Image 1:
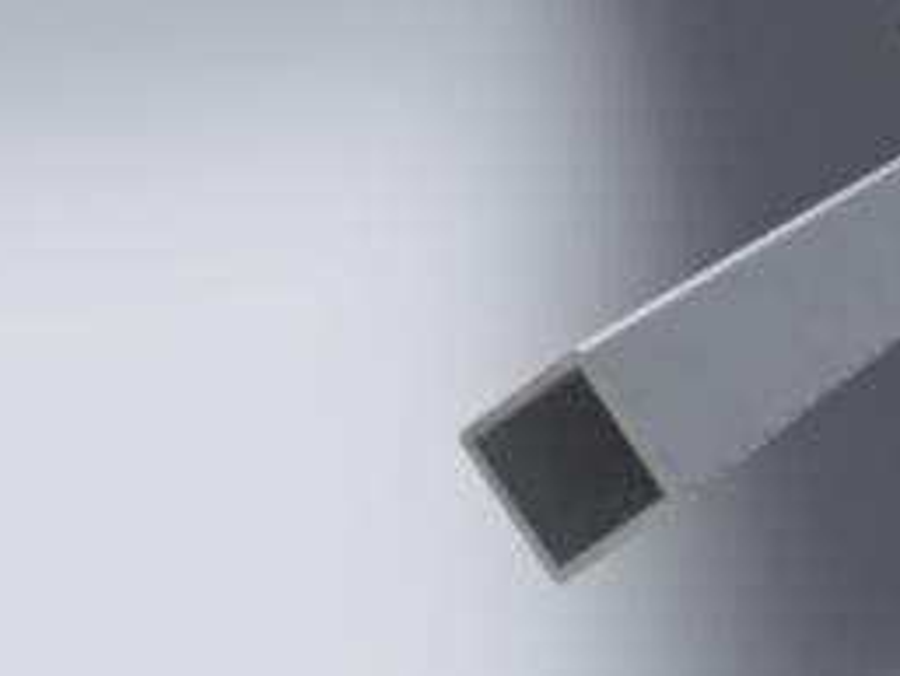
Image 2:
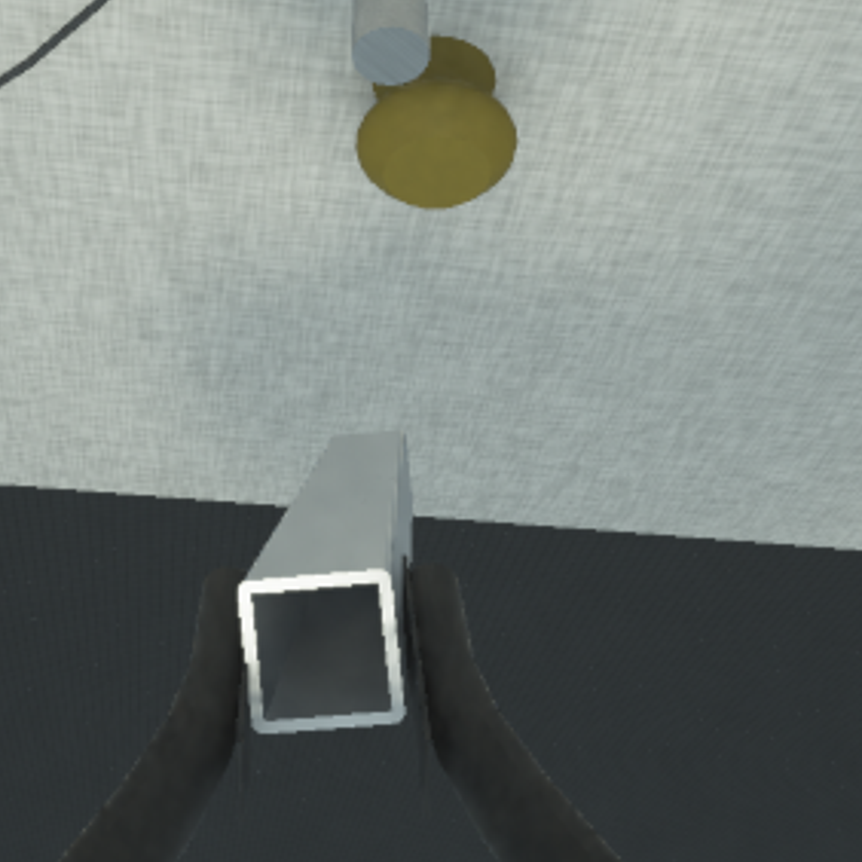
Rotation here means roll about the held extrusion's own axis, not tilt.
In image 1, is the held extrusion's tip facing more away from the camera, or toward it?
toward

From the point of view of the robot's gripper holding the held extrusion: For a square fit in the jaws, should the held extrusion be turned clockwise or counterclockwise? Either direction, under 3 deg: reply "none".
clockwise

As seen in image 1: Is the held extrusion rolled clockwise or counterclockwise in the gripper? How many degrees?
5 deg clockwise

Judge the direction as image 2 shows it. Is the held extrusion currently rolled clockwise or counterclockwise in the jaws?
counterclockwise
